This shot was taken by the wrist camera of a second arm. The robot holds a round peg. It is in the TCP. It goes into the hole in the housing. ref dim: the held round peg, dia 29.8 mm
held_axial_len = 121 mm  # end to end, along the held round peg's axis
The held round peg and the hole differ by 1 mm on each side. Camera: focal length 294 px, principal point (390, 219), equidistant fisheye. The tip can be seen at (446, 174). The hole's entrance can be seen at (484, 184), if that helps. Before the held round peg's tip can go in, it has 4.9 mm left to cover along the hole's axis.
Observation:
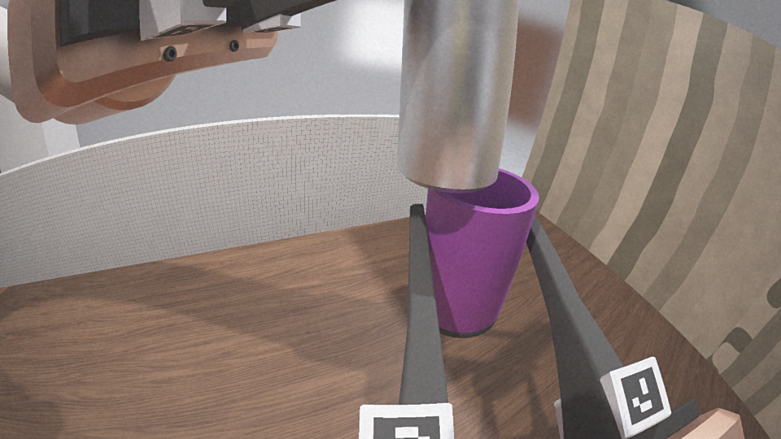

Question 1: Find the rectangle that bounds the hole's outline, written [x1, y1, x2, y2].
[436, 166, 531, 208]
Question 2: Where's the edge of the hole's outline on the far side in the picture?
(484, 167)
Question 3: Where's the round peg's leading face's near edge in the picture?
(440, 191)
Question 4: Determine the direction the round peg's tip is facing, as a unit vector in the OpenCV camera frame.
[-0.03, 0.86, 0.51]
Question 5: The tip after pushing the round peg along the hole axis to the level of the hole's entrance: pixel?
(444, 189)
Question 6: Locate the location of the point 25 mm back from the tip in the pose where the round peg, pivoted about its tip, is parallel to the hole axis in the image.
(454, 90)
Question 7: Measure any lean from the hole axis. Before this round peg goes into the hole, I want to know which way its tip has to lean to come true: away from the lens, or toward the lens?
Away from the lens
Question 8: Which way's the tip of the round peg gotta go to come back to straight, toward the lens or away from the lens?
Away
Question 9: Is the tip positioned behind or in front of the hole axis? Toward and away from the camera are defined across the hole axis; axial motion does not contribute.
In front
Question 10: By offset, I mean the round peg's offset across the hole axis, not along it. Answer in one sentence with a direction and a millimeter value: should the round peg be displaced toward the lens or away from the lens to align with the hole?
It should be displaced 8 mm away from the lens.
